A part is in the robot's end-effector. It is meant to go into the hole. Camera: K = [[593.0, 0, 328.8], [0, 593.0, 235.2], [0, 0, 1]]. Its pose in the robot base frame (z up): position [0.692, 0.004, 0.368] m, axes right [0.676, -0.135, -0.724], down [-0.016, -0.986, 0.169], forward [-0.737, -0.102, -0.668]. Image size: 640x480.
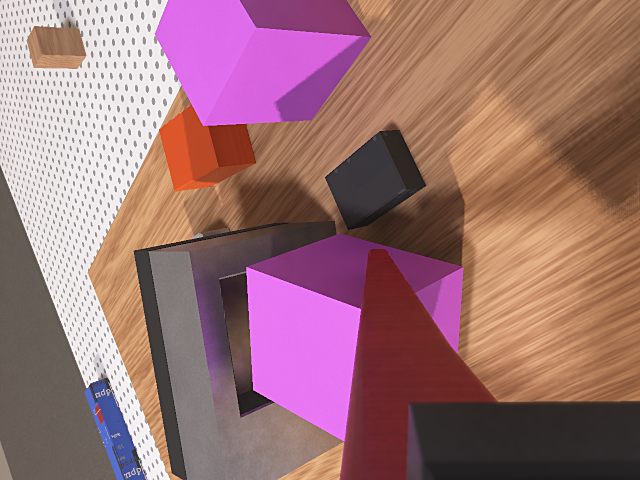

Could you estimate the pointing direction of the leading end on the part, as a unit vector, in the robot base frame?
[-0.97, 0.24, 0.07]
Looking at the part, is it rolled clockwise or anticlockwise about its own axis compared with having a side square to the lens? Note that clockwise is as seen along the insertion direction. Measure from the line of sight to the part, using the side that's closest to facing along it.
Anticlockwise
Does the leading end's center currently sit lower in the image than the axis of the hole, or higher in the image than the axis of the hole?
Higher
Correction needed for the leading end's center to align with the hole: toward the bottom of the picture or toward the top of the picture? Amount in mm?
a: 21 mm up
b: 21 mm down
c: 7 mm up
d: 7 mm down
d
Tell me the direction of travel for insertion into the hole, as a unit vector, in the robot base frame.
[-1.00, 0.00, 0.00]
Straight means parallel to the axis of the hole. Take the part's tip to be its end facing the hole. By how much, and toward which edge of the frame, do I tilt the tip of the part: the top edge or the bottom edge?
11° toward the bottom edge
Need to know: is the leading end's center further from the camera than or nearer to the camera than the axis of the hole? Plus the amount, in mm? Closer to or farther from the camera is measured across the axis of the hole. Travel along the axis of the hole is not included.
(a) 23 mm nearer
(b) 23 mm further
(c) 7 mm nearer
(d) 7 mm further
c
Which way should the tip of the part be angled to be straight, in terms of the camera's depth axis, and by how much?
Away from the camera, 9°
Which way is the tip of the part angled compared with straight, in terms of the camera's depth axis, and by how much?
Toward the camera, 9°
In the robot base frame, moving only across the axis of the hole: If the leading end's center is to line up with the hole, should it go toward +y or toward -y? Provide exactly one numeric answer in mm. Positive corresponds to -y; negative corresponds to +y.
9
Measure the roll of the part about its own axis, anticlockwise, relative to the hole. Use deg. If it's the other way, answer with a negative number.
4
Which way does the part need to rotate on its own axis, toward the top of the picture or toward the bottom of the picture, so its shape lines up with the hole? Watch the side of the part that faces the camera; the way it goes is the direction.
Up
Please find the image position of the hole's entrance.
[285, 329]
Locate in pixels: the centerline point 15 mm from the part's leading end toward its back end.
[334, 323]
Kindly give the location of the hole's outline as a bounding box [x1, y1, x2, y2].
[220, 253, 340, 415]
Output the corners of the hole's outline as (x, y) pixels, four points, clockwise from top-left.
[220, 279], [324, 253], [340, 370], [241, 415]
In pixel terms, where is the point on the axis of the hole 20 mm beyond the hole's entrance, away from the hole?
[326, 335]
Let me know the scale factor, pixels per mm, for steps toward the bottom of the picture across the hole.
3.1
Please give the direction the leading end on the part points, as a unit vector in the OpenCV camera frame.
[-0.74, -0.21, 0.64]
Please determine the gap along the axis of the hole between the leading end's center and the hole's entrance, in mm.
13 mm
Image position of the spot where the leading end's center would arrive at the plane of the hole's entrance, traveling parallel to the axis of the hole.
[272, 305]
